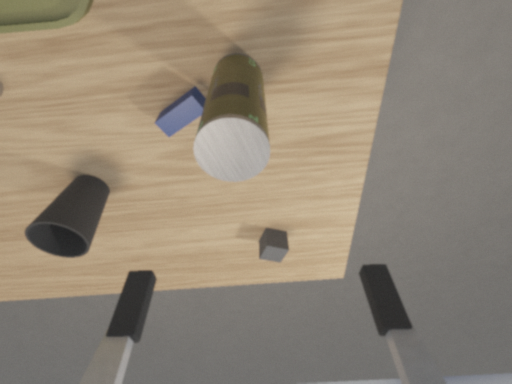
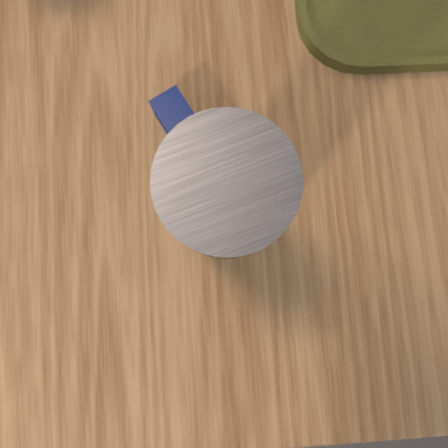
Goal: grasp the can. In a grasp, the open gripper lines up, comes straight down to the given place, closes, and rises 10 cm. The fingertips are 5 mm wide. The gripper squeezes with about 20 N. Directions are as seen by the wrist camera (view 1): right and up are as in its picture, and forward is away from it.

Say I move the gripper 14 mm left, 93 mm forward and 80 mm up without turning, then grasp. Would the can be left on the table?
No.

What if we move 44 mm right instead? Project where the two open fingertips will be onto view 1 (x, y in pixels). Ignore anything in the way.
[255, 274] and [460, 268]

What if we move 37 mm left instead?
[71, 274] and [276, 268]
